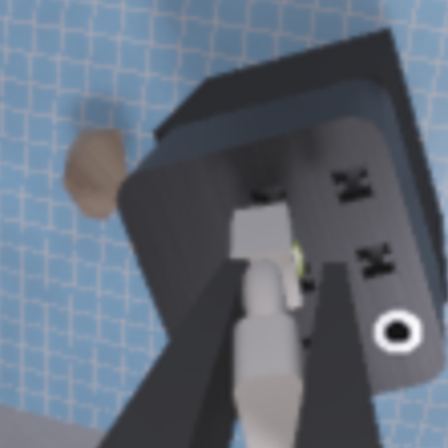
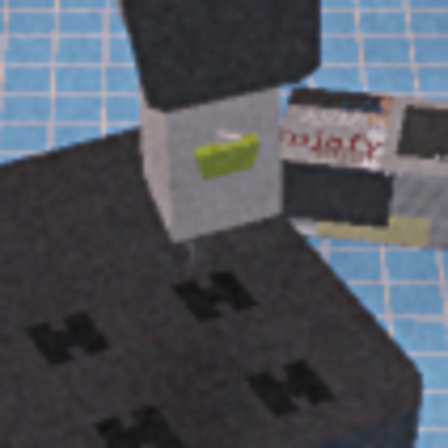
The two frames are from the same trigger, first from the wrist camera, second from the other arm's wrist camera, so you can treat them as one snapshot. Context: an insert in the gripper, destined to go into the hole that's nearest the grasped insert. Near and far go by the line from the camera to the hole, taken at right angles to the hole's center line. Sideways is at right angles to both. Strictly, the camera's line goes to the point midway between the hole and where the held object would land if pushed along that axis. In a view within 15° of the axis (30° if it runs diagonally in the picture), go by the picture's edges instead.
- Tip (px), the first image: [264, 219]
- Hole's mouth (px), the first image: [271, 204]
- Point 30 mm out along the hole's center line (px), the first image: [247, 260]
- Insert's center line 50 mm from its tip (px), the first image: [271, 359]
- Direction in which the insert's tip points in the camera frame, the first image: [-0.15, -0.36, 0.92]
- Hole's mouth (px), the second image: [214, 295]
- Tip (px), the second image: [214, 236]
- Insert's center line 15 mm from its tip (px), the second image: [210, 138]
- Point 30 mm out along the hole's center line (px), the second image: [224, 64]
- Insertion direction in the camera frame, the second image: [0.02, 0.66, 0.76]
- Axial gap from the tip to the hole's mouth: 8 mm
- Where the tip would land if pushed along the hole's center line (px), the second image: [211, 294]
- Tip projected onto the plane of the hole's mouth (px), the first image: [270, 206]
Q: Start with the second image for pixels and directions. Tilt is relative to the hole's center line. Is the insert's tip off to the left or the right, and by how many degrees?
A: The right, 3°
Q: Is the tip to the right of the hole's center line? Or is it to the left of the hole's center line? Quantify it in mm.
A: 0 mm
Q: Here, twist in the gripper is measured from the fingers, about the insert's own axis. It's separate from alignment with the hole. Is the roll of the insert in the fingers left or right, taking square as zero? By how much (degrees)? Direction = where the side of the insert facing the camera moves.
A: Hard to tell from this view: probably between 11° left and 18° right. A closer look or another angle would help.
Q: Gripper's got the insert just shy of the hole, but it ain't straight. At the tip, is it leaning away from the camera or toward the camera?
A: Away
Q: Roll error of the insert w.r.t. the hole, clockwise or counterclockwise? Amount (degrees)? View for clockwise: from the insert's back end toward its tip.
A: Hard to tell from this view: somewhere between 21° clockwise and 7° counterclockwise. A closer look or another angle would help.
